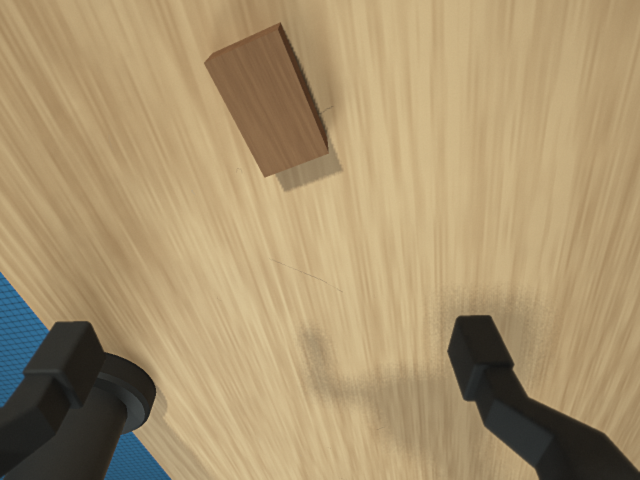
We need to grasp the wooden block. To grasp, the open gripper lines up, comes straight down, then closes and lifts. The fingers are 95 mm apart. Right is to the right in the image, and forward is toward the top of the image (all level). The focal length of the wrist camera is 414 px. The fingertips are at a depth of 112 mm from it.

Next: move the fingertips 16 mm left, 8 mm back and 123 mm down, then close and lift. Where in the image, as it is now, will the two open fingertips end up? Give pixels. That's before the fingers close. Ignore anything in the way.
(171, 167) and (353, 166)

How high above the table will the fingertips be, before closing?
11 mm

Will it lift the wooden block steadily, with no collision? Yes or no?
No
